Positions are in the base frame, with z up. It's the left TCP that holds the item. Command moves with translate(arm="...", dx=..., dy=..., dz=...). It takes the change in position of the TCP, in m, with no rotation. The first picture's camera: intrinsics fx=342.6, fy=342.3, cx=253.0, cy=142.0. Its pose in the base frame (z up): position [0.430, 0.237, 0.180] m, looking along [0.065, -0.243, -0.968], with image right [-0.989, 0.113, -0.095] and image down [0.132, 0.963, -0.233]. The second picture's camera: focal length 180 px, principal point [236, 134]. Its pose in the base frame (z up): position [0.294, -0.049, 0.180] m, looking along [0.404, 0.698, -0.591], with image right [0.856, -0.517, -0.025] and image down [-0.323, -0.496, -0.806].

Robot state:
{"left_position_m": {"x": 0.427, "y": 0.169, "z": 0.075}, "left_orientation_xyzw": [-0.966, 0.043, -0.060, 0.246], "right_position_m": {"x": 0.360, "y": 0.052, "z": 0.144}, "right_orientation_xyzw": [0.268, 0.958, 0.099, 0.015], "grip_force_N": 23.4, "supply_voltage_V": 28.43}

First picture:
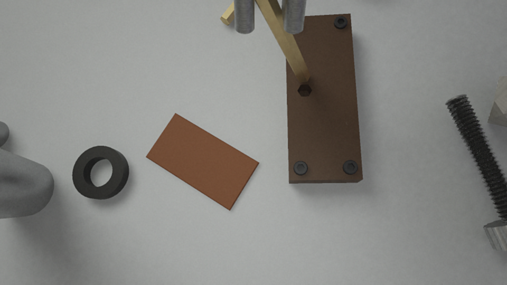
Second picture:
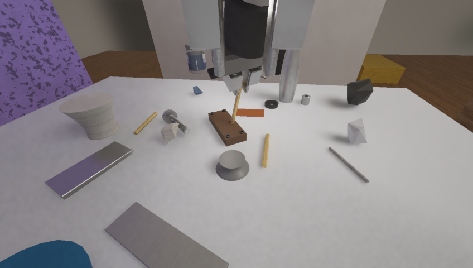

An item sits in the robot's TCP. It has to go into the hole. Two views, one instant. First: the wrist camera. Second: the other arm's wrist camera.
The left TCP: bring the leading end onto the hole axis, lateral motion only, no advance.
translate(arm="left", dx=0.000, dy=0.007, dz=0.000)
